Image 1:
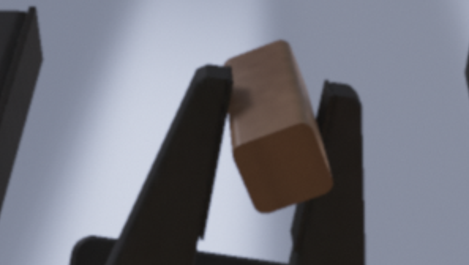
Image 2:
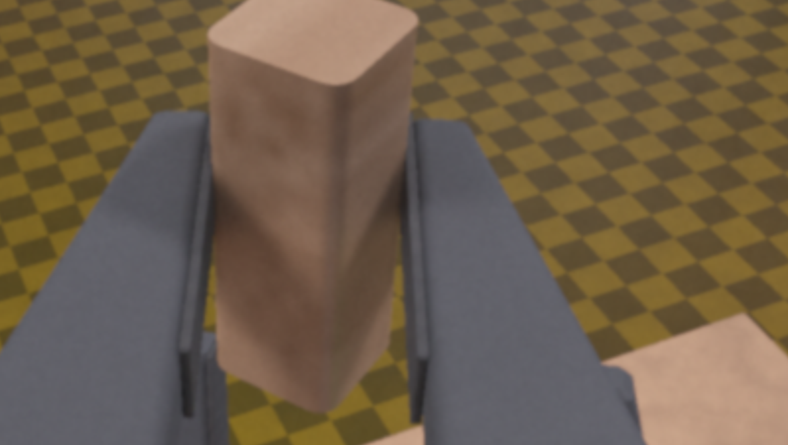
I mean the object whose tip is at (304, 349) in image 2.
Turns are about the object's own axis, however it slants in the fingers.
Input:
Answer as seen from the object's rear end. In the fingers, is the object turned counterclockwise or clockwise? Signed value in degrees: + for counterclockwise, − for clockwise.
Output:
-31
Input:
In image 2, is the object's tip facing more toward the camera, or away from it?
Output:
away
